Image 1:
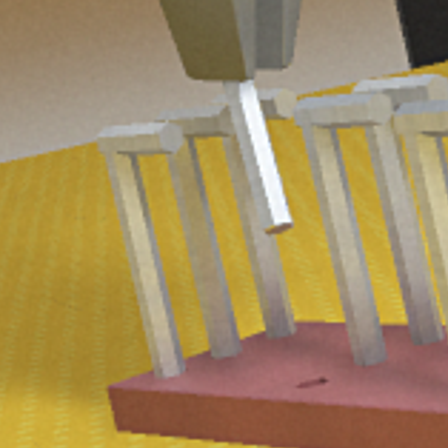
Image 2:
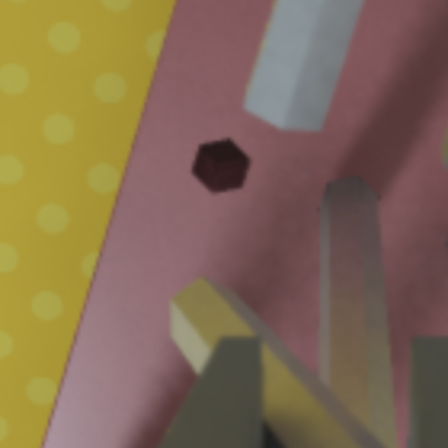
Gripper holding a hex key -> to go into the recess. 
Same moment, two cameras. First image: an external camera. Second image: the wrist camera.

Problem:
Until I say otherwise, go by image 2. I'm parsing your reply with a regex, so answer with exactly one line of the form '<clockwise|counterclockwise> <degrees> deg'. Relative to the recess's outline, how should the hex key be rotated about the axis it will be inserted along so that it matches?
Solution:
clockwise 17 deg
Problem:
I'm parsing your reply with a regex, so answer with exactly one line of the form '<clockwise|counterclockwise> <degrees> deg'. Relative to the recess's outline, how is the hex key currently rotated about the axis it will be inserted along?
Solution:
counterclockwise 17 deg
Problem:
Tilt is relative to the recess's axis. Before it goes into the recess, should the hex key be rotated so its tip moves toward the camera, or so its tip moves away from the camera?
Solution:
It should be rotated so its tip moves toward the camera.
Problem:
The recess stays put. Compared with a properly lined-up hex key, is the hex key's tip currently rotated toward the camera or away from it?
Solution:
The tip is rotated 19° away from the camera.
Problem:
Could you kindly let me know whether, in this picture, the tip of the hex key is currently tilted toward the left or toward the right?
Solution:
The tip is tilted toward the left.
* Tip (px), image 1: (278, 229)
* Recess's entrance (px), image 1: (312, 383)
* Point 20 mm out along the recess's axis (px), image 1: (292, 292)
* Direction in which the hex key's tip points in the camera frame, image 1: [0.22, 0.91, -0.36]
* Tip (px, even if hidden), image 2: (201, 312)
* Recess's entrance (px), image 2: (221, 166)
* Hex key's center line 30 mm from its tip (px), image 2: (280, 407)
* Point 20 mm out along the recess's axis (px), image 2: (207, 247)
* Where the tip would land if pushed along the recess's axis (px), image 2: (226, 164)
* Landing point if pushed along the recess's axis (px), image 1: (313, 382)
